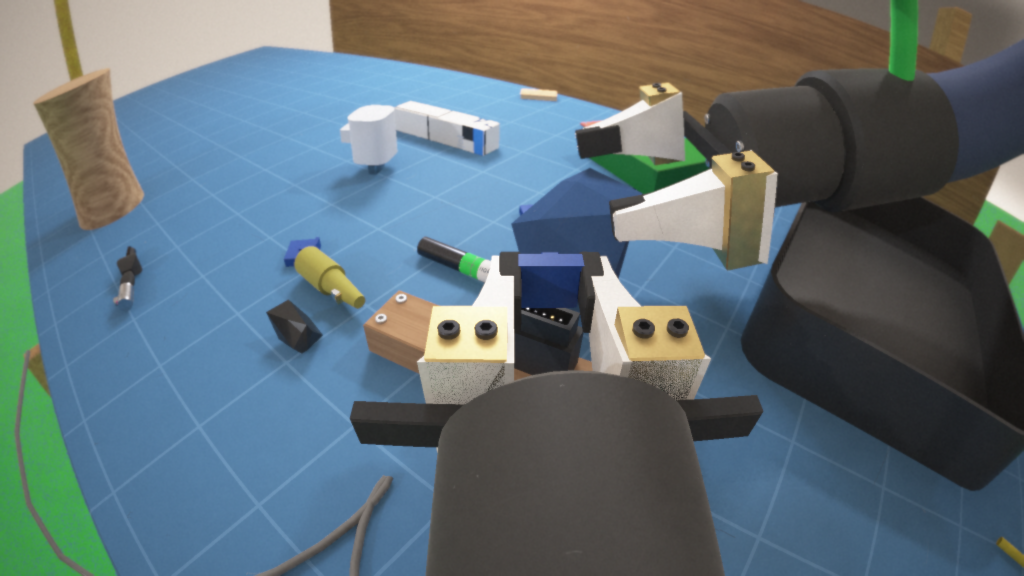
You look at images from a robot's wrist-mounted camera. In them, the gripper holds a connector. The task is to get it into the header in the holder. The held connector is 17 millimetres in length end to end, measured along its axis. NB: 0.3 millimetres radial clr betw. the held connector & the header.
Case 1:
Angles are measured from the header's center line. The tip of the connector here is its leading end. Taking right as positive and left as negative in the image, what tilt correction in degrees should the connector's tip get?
-2°
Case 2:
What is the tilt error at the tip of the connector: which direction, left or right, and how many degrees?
Right, 2°
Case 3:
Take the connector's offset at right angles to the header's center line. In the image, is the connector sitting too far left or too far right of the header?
Right
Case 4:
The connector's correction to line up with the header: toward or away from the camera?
Away
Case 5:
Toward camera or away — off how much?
2 mm toward the camera.
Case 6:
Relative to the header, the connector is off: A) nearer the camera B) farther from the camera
A
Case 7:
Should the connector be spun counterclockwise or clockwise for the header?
Clockwise
